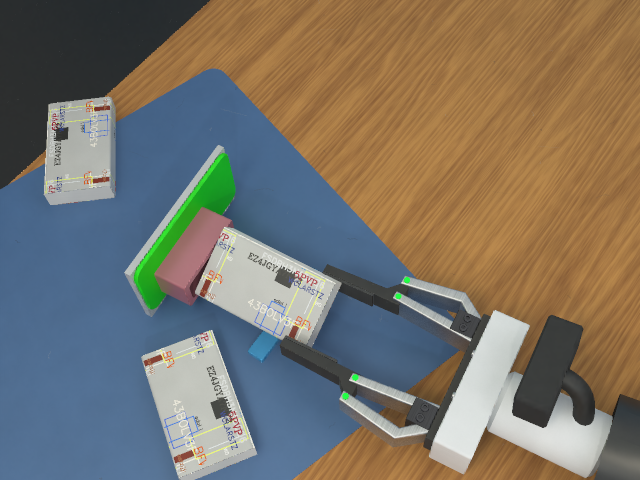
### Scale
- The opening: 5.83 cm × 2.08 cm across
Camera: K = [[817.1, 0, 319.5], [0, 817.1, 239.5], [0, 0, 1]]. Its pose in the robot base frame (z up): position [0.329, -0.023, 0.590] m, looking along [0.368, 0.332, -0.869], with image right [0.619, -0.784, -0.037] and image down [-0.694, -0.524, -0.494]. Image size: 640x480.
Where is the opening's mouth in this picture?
(211, 263)

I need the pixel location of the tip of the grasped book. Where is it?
(213, 260)

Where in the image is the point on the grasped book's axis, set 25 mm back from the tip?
(240, 274)

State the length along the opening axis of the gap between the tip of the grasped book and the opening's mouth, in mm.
1.0

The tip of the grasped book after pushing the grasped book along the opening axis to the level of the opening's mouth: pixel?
(212, 260)

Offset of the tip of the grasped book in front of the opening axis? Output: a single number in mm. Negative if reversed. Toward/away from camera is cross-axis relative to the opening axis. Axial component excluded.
0.7

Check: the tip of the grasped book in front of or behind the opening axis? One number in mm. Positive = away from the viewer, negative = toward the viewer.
-0.7

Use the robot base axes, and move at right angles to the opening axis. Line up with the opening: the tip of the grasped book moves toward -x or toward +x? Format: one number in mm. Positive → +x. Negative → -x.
-2.0

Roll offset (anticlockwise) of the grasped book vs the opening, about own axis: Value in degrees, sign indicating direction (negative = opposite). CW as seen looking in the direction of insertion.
30

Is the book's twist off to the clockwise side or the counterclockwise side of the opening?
counterclockwise

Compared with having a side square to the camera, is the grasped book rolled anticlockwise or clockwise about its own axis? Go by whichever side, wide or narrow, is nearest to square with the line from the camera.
Anticlockwise

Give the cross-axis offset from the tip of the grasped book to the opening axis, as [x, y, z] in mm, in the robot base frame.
[-2.0, -0.3, -1.5]

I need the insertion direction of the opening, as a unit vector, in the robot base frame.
[-0.17, 0.99, 0.00]

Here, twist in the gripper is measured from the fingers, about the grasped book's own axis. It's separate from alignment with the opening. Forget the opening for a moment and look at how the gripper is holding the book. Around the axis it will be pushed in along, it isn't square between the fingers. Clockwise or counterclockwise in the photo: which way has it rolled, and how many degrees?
counterclockwise, 30 degrees

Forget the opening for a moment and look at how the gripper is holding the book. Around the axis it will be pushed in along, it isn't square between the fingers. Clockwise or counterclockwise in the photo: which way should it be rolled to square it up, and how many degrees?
clockwise, 30 degrees

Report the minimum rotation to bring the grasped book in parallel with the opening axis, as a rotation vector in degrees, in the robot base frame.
[0, 0, 2]

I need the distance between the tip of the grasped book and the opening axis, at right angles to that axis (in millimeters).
2.5
